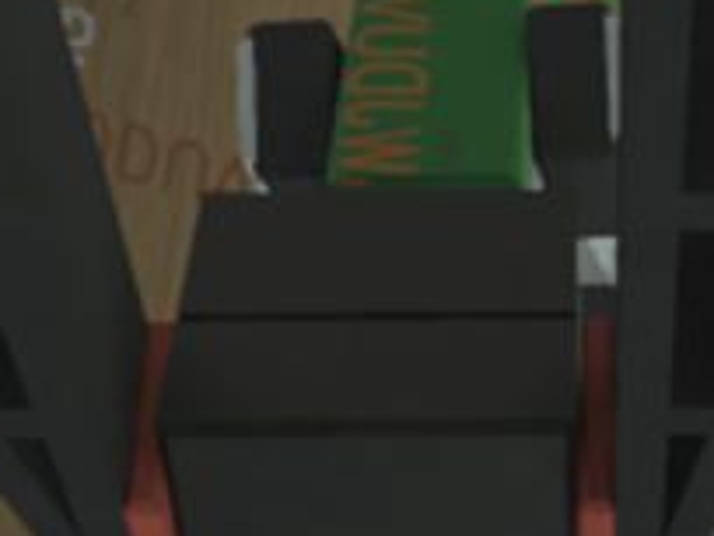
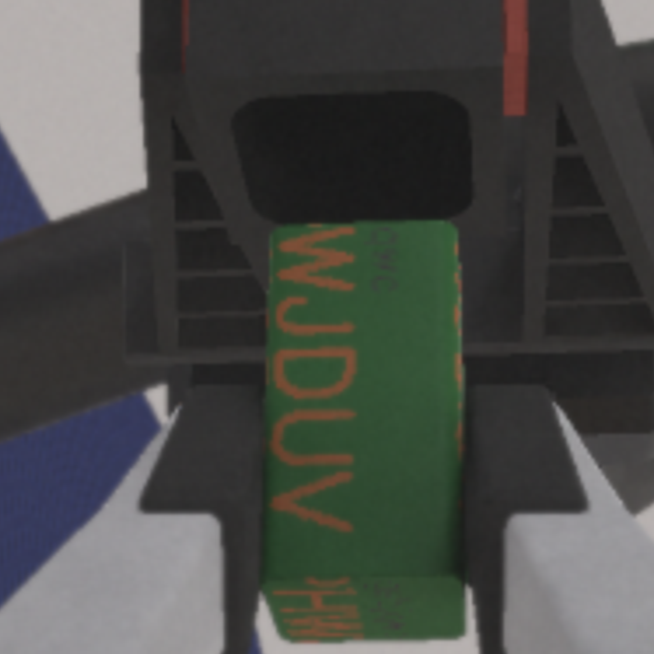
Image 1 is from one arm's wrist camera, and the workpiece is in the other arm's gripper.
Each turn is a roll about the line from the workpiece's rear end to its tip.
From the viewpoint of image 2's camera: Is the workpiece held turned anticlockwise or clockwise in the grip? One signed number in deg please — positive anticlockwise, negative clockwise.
+4
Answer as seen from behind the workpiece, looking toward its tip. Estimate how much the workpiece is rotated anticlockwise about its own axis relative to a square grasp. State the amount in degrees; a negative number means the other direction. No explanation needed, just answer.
+4
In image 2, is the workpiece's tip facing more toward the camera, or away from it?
Away
